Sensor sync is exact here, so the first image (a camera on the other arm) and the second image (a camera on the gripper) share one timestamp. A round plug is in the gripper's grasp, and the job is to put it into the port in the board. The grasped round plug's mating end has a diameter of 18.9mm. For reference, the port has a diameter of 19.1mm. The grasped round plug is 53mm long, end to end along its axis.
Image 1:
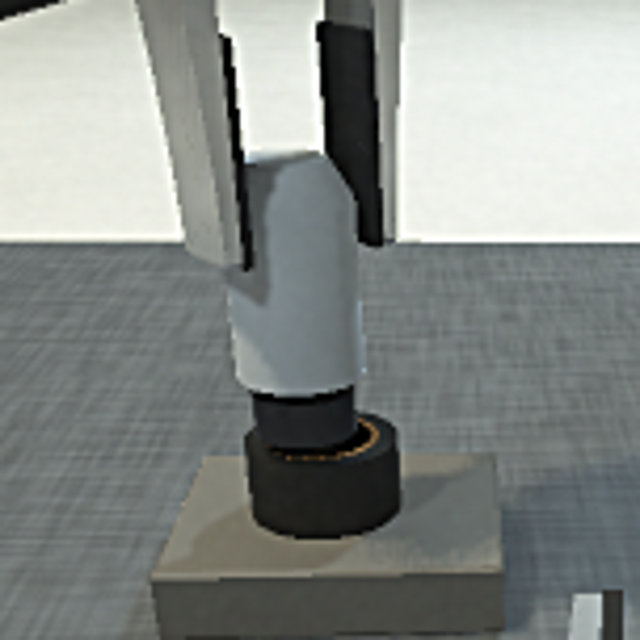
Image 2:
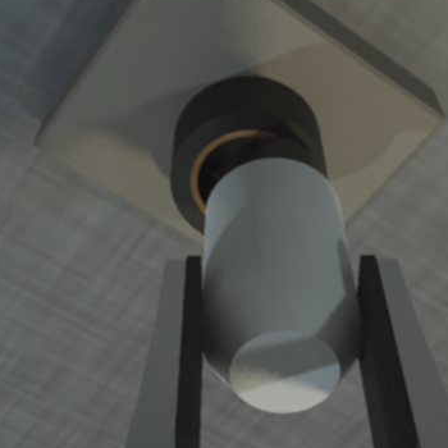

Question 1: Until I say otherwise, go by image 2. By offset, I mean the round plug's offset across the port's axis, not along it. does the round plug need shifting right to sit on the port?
no
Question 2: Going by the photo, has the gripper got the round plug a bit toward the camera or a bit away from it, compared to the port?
A bit toward the camera, 1 mm.
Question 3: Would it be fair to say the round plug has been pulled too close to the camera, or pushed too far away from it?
pulled
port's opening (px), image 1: [321, 436]
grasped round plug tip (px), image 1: [308, 442]
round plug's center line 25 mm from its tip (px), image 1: [296, 315]
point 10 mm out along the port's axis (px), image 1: [317, 388]
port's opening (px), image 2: [248, 182]
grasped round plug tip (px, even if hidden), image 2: [269, 175]
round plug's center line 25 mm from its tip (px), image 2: [275, 254]
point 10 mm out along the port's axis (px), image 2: [249, 211]
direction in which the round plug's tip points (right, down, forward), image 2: [0.01, -0.55, 0.83]
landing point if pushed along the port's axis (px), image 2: [269, 174]
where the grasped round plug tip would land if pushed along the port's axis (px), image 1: [308, 444]
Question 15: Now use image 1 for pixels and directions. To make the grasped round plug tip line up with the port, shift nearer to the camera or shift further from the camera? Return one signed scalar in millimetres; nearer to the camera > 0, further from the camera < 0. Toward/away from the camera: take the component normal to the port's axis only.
-3
